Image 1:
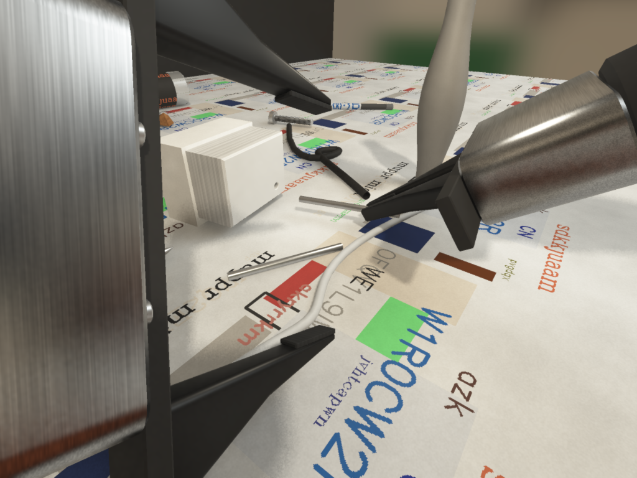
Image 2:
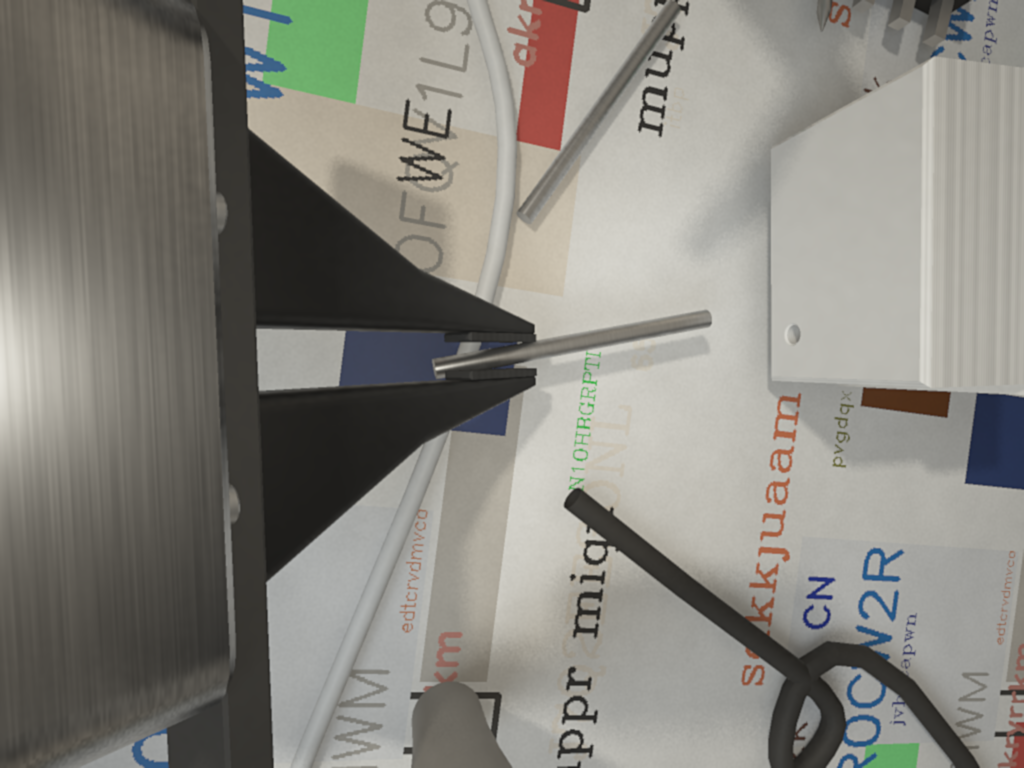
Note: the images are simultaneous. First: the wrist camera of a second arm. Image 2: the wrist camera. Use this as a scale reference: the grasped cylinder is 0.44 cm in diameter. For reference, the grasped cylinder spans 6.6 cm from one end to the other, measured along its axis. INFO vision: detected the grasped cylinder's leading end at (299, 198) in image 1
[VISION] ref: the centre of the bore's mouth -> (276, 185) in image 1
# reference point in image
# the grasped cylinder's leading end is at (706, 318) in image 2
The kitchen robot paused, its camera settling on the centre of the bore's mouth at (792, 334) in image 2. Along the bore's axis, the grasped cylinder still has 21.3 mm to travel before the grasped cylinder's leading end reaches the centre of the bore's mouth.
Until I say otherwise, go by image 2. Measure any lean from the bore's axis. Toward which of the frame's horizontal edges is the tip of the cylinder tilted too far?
Toward the top edge
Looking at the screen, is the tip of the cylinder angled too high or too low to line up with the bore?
Too high
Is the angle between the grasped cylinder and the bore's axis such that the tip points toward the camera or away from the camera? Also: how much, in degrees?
Away, 1.1°
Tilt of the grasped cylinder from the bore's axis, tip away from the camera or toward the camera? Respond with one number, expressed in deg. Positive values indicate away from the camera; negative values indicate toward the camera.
+1.1
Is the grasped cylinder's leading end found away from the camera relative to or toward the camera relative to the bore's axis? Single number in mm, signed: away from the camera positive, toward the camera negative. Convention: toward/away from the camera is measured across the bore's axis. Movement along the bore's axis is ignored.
+3.2
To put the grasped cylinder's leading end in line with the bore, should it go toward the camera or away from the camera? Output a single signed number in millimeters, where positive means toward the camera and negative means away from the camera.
+3.2
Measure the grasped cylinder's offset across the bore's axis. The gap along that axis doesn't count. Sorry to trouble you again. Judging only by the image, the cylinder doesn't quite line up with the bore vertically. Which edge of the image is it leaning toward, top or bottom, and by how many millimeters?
Top, 4.0 mm
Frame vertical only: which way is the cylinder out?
Toward the top
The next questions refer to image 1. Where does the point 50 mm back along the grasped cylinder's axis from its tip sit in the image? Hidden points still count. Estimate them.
(374, 210)
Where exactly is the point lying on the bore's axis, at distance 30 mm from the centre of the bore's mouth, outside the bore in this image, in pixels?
(314, 195)
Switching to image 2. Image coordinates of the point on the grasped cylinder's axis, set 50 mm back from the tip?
(506, 355)
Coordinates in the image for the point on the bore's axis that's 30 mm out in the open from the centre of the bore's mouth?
(680, 335)
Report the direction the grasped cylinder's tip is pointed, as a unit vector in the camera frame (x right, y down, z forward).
[0.96, -0.19, 0.23]
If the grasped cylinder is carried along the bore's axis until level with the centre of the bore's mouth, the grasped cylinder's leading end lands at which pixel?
(783, 318)
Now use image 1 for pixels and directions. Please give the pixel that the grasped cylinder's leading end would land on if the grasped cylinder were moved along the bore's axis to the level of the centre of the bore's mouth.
(273, 191)
